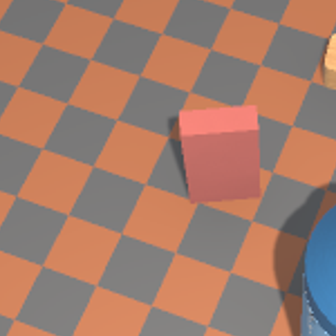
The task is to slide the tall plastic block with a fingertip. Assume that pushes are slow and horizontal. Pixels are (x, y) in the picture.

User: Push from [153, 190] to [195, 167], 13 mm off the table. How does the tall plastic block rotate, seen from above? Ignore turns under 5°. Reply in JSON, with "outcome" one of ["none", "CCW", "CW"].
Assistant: {"outcome": "CW"}
